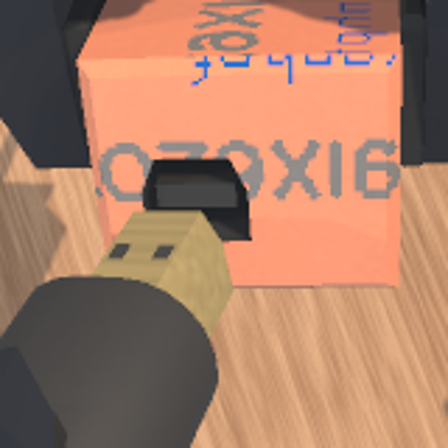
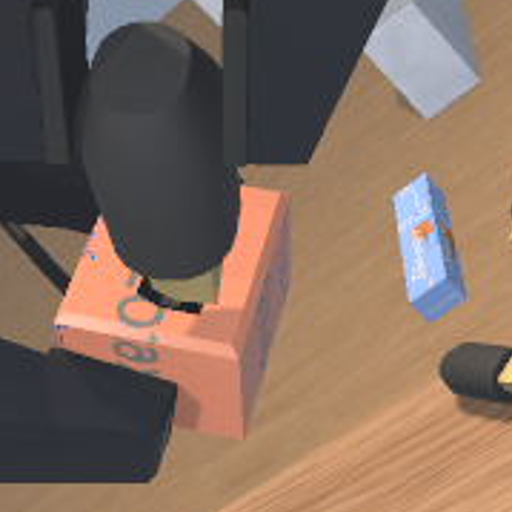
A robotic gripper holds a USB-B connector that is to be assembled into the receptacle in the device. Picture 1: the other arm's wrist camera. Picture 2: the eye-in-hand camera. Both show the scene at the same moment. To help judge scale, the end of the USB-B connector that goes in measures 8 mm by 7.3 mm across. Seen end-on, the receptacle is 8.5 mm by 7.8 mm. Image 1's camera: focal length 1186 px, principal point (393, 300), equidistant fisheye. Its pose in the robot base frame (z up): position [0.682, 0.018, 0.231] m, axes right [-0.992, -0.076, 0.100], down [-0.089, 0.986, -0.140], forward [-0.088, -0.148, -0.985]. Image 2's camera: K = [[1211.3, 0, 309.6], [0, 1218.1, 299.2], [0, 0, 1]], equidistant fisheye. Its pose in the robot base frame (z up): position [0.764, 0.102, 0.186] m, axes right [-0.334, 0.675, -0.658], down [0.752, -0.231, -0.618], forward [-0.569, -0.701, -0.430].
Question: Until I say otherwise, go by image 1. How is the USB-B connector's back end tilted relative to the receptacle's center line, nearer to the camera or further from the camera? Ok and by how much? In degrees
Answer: further, 4°
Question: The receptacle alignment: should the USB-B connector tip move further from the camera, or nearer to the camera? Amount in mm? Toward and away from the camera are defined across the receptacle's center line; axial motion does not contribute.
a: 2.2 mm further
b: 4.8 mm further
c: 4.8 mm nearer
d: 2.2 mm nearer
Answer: d
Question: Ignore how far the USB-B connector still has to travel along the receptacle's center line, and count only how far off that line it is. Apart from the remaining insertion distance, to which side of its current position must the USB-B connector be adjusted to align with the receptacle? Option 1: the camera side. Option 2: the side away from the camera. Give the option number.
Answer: 1
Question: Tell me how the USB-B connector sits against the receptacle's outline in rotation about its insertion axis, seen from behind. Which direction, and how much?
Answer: Counterclockwise, 7 degrees
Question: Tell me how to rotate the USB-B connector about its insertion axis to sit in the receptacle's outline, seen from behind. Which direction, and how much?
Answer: Clockwise, 7 degrees
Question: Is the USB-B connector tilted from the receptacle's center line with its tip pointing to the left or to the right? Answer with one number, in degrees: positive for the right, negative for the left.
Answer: 12
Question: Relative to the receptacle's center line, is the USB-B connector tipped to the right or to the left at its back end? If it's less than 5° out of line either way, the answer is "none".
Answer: left
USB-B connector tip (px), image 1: (178, 248)
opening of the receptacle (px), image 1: (195, 200)
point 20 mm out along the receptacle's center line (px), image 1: (159, 363)
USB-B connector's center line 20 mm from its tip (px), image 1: (77, 422)
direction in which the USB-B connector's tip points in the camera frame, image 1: [0.20, -0.60, 0.78]
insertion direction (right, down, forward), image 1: [-0.02, -0.60, 0.80]
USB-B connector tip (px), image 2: (189, 269)
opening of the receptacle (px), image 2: (176, 279)
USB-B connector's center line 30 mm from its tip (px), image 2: (152, 118)
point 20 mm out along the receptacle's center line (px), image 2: (163, 155)
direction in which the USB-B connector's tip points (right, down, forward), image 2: [0.02, 0.41, 0.91]
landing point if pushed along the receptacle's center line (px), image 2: (191, 289)
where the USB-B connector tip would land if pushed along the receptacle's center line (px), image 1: (184, 222)
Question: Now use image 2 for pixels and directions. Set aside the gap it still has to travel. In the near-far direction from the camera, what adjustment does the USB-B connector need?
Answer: Move it farther from the camera.
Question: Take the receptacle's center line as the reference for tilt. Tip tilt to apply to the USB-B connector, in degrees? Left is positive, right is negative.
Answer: +4°
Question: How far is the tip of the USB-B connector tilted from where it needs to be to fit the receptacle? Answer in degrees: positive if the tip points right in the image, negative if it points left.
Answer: +4°
